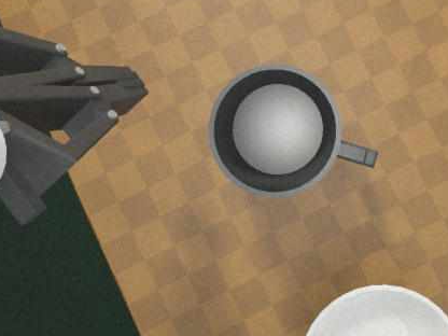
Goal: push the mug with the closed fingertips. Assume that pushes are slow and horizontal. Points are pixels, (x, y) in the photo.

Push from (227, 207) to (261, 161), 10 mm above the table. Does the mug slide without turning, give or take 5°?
Yes.
